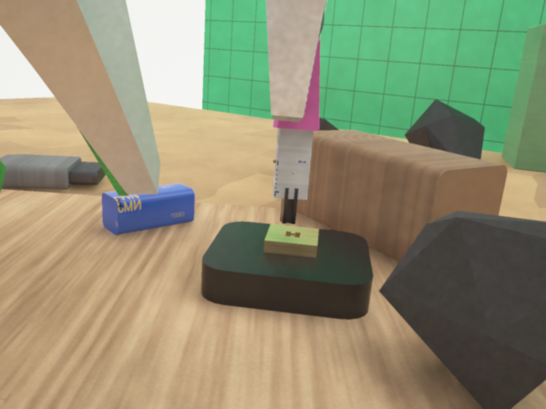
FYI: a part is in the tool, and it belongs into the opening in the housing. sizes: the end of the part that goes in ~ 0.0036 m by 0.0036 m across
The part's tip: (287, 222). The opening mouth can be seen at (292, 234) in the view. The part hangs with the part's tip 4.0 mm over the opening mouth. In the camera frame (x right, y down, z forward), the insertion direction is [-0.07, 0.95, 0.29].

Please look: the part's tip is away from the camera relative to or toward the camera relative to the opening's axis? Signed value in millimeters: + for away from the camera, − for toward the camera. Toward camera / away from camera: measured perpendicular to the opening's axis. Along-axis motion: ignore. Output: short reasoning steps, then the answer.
Lower end at (287, 222), opening at (292, 234)
Gap along the axis ≈ 4.0 mm
Pushed straight in, it lands at (286, 236)
Its miss has a component of 2.6 px toward the camera
Scale that way ≈ 1.2 px/mm
Offset = 2.6 / 1.2 = 2.2 mm
So: -2.2

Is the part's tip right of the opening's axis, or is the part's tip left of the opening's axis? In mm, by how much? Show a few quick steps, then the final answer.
Lower end at (287, 222), opening at (292, 234)
Gap along the axis ≈ 4.0 mm
Pushed straight in, it lands at (286, 236)
Its miss has a component of 6.3 px left
Scale that way ≈ 3.57 px/mm
Offset = 6.3 / 3.57 = 1.8 mm
So: 1.8 mm left

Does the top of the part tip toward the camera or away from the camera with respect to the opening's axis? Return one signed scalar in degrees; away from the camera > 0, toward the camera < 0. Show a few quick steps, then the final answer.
If it were straight, the part would be seen about 72° from end-on
It's seen about 78° from end-on
Its top leans 78 - 72 = 6° away from the camera, so its lower end points toward the camera
So: 6

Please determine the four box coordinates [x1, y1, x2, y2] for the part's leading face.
[279, 221, 294, 224]

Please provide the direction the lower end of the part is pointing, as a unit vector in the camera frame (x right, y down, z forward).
[-0.08, 0.98, 0.18]

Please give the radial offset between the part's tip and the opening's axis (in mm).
2.8
